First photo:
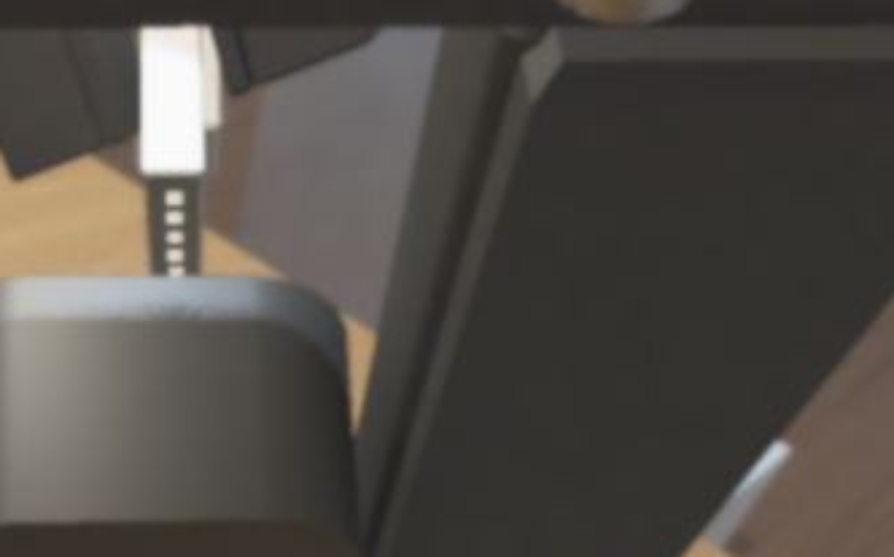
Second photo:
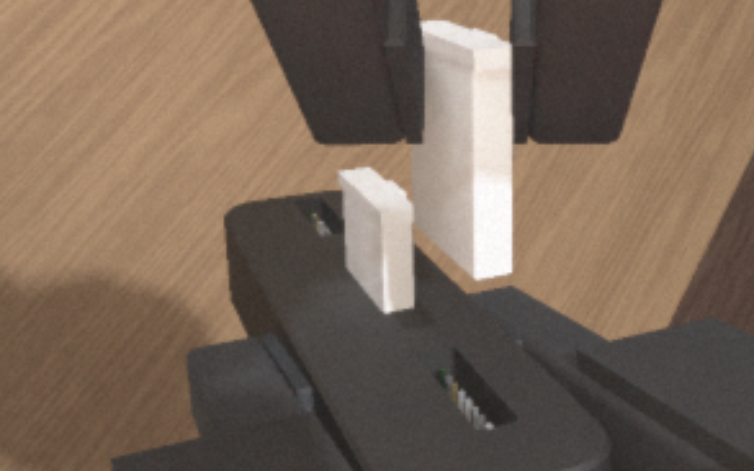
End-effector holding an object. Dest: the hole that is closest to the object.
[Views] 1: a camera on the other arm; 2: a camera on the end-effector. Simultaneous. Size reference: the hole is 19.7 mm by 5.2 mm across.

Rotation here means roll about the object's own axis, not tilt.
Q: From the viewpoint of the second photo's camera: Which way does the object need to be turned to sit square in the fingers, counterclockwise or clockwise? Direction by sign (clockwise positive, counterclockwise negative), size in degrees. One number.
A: +25
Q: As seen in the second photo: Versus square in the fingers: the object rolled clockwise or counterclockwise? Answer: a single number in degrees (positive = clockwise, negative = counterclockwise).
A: -25
